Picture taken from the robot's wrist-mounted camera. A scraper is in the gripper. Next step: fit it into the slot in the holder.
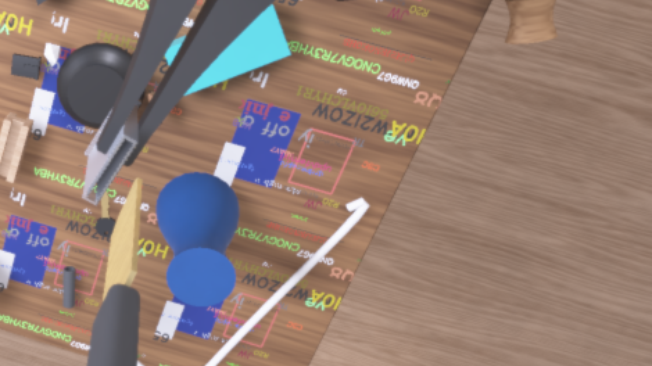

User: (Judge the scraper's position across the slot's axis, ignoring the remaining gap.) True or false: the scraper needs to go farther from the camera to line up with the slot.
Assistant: False
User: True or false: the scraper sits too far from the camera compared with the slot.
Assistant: True
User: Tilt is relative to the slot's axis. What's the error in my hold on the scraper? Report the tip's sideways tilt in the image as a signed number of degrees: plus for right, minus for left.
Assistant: 2°
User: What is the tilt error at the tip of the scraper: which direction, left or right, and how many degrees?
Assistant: Right, 2°
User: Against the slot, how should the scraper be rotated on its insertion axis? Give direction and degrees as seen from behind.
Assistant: Clockwise 9°
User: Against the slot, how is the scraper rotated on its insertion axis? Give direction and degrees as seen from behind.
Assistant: Anticlockwise 9°
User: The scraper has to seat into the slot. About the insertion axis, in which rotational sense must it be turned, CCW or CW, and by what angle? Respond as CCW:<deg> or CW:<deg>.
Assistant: CW:9
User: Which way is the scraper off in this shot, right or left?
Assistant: It's off to the right.
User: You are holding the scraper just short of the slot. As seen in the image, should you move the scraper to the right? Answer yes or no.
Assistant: No
